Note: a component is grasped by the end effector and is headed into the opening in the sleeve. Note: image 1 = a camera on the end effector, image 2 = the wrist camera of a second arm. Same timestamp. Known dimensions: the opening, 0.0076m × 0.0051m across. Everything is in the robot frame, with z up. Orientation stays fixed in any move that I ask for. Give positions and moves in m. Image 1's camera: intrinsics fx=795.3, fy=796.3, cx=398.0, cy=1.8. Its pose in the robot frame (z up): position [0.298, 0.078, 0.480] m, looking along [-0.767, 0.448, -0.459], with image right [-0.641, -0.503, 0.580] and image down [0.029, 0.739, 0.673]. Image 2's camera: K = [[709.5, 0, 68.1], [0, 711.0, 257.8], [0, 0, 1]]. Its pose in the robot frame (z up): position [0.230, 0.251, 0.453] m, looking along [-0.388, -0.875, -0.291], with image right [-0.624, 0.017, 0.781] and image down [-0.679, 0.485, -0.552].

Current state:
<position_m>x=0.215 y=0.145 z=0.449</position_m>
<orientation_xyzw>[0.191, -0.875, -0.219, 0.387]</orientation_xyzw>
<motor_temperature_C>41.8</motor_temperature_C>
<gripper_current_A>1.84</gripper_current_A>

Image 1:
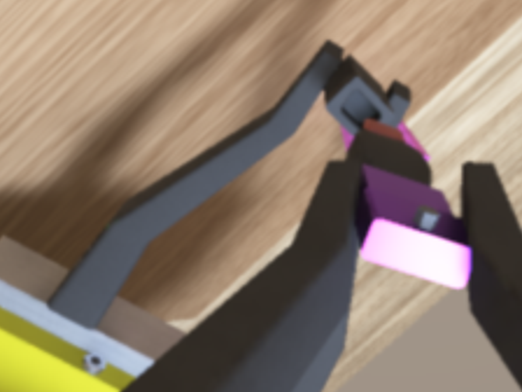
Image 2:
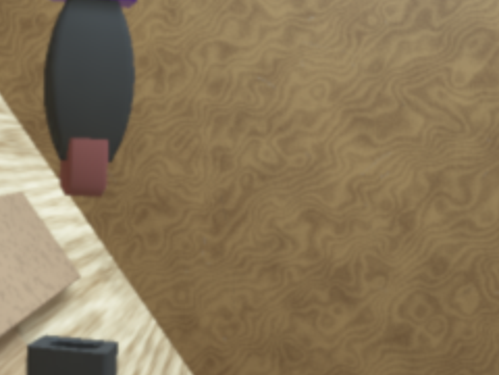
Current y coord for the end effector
0.145
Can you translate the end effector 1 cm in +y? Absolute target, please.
x=0.215 y=0.155 z=0.449
